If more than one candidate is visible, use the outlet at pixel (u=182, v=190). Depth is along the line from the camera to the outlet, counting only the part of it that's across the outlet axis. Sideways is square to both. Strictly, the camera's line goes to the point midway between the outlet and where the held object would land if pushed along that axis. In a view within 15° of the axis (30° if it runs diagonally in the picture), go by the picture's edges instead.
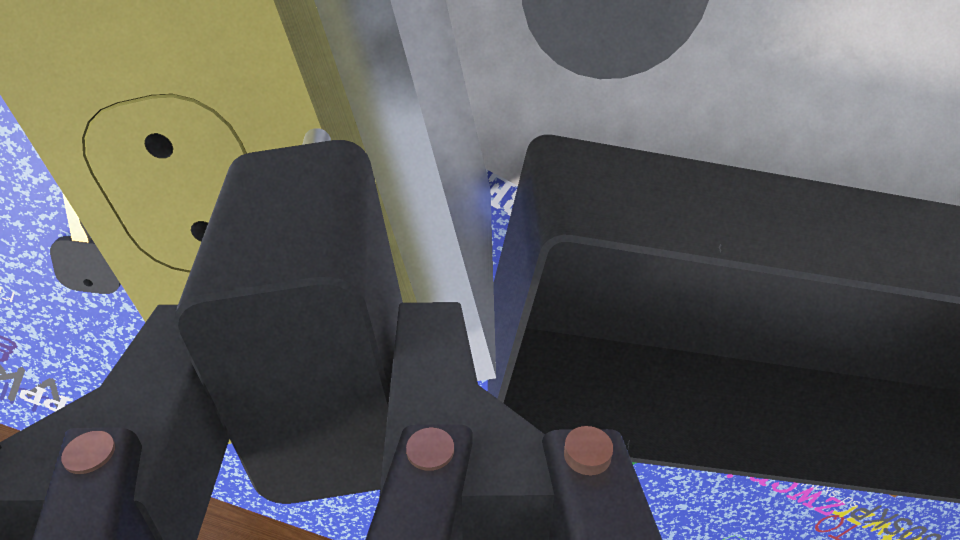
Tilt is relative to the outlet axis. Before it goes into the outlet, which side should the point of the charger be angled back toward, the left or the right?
It should be angled back toward the right.
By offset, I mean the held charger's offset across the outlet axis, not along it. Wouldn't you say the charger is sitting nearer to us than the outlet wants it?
Yes
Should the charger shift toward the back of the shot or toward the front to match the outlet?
Toward the back
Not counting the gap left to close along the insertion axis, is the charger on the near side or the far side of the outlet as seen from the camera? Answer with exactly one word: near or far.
near
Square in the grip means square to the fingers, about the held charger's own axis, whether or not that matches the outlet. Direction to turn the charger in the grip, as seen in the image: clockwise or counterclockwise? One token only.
clockwise
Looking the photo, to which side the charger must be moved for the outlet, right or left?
Left
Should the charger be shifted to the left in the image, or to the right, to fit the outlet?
It should be shifted to the left.
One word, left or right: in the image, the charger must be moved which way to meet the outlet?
left
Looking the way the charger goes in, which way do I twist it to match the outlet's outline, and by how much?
Counterclockwise, 6°
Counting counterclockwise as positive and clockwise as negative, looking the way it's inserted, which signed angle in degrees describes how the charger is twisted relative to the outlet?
-6°
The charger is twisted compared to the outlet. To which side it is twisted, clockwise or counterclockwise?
Clockwise
